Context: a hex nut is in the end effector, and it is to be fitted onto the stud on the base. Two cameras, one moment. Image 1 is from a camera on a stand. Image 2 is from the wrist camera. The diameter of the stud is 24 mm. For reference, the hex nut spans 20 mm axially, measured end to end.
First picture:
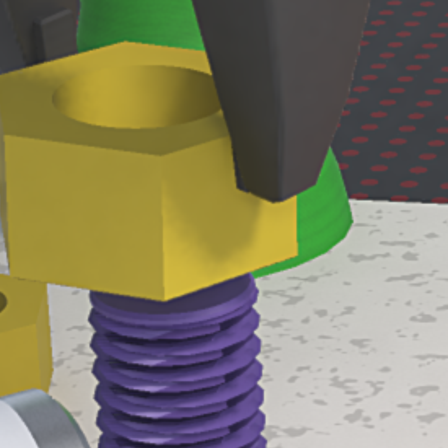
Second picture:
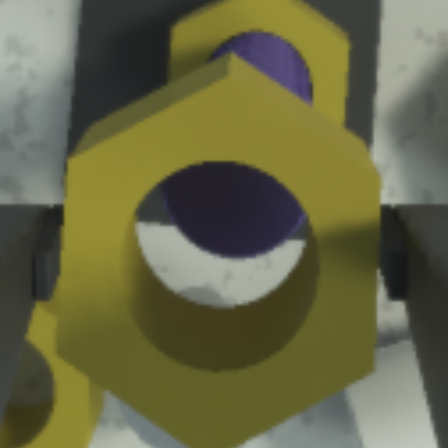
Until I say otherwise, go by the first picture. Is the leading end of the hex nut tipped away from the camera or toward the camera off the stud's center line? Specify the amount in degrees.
away, 2.4°
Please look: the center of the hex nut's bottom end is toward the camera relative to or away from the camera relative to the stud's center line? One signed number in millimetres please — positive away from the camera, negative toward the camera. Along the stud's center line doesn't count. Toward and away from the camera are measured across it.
-0.7
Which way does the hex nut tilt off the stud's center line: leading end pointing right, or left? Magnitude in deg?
left, 2.2°
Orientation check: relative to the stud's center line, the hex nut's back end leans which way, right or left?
right
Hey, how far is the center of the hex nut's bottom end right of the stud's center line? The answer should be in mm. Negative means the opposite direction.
-3.2
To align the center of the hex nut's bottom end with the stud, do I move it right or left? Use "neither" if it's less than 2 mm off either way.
right
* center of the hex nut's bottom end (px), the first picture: (145, 235)
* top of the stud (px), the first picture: (172, 283)
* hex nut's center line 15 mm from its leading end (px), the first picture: (142, 133)
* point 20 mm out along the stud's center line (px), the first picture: (163, 146)
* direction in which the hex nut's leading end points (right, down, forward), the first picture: [0.00, 0.95, 0.30]
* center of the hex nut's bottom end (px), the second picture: (222, 214)
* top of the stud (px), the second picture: (235, 178)
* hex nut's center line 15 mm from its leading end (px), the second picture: (220, 250)
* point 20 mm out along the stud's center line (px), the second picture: (226, 220)
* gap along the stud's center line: 7.6 mm
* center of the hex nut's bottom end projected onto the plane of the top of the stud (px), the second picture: (226, 199)
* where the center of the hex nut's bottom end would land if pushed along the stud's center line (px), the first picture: (148, 286)
